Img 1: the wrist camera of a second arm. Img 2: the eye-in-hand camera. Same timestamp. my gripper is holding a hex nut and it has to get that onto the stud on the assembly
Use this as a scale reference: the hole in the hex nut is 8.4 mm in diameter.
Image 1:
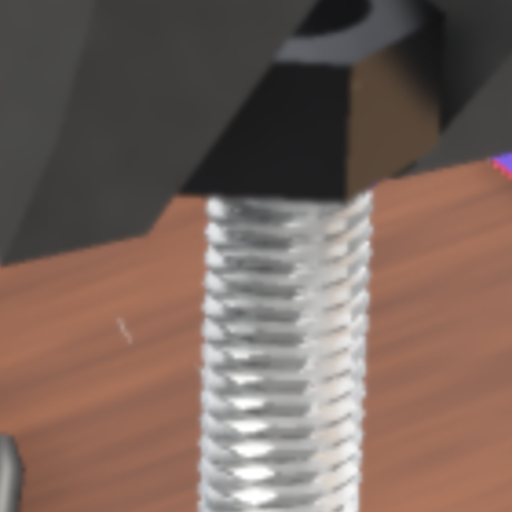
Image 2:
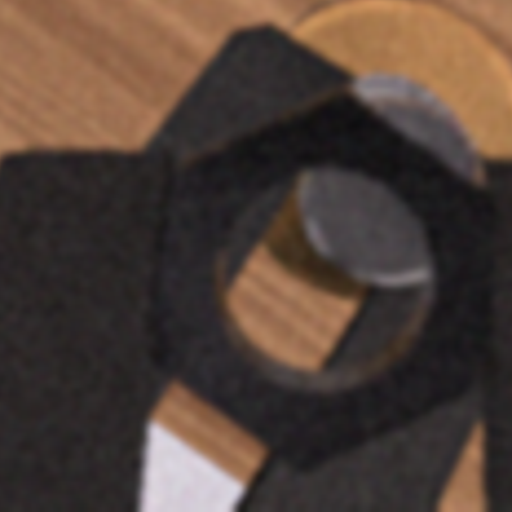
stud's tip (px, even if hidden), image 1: (291, 149)
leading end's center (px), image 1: (273, 142)
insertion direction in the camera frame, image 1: [-0.07, 0.92, 0.38]
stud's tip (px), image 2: (393, 190)
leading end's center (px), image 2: (325, 264)
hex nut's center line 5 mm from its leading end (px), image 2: (325, 275)
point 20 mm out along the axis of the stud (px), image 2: (402, 225)
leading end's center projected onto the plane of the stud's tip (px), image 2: (326, 260)
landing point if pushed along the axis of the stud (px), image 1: (271, 184)

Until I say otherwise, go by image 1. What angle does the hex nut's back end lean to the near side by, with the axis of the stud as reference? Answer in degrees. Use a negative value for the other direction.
0

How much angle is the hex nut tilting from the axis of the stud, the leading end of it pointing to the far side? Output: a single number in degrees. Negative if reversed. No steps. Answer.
0

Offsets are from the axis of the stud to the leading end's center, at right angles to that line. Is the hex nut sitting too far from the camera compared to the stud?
No

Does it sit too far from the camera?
No.
